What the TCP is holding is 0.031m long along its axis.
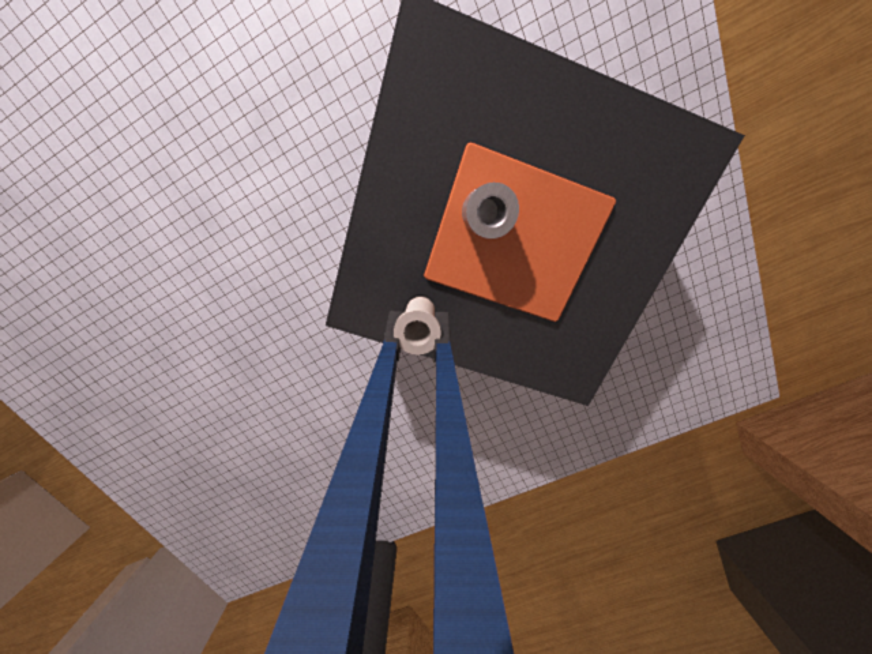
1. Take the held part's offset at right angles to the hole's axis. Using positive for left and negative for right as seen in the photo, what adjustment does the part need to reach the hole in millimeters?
-37 mm
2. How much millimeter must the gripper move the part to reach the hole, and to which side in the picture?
37 mm to the right
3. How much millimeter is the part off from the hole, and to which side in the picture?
37 mm to the left
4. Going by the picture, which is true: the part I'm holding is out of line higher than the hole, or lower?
lower
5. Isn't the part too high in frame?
No
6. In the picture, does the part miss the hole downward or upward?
It misses downward in the picture.
